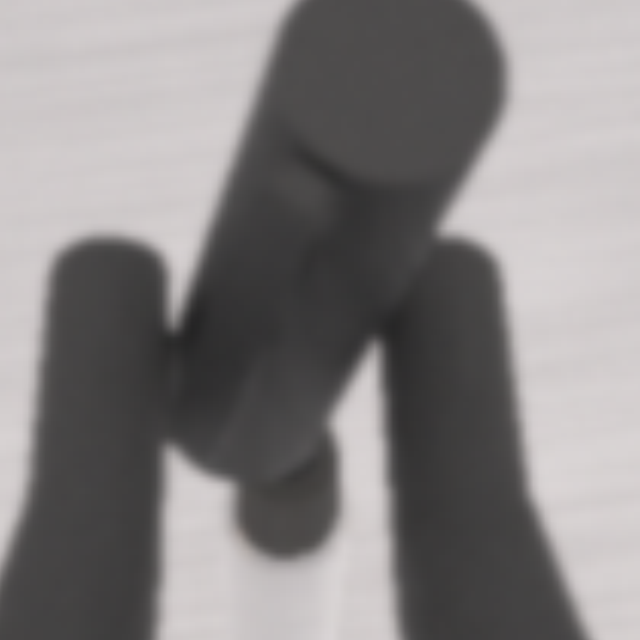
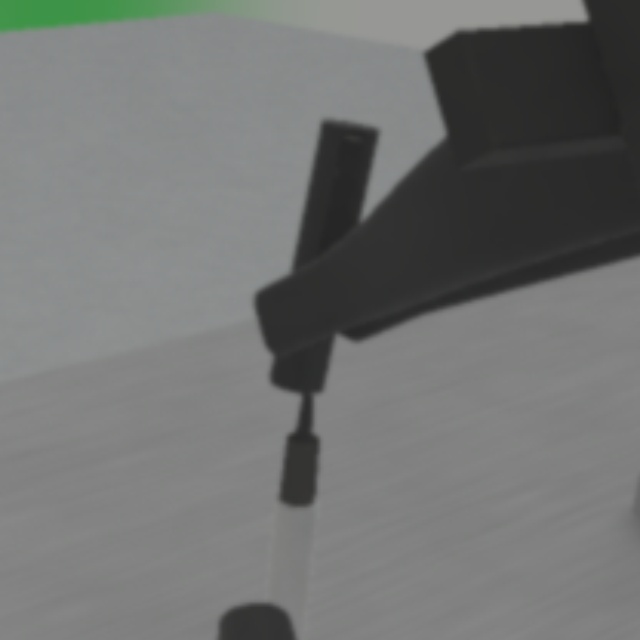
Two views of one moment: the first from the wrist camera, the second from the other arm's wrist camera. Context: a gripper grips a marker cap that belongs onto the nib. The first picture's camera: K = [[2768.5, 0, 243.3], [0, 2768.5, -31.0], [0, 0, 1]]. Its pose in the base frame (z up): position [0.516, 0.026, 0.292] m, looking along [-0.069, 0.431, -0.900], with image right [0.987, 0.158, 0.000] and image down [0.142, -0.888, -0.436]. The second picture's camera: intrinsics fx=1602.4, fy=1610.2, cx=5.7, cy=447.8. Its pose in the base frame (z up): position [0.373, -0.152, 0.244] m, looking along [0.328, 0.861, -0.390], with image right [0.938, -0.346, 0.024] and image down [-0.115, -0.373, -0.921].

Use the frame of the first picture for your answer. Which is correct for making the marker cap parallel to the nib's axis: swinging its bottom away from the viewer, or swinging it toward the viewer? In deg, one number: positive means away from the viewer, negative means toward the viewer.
0
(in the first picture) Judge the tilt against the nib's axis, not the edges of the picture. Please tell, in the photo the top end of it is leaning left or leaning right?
right
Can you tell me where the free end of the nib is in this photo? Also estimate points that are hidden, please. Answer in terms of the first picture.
[291, 413]
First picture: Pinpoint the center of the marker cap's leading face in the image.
[241, 398]
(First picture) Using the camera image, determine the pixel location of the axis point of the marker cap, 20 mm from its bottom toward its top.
[298, 274]
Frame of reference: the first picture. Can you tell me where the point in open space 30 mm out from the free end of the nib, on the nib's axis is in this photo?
[302, 214]
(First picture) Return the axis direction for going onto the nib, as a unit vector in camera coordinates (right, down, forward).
[0.00, 0.44, 0.90]
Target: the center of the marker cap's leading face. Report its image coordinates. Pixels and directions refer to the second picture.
[295, 386]
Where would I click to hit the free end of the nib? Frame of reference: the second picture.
[307, 395]
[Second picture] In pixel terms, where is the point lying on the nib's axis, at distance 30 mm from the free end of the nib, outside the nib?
[325, 223]
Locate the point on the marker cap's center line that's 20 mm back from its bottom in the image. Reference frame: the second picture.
[320, 271]
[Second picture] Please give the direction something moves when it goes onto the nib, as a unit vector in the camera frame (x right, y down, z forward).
[-0.02, 0.92, 0.39]
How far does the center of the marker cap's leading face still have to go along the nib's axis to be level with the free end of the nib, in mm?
2.1 mm
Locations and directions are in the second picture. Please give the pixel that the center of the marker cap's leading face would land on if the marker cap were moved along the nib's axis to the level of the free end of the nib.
[294, 397]
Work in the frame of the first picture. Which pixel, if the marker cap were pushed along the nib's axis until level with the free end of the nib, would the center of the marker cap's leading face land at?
[241, 410]
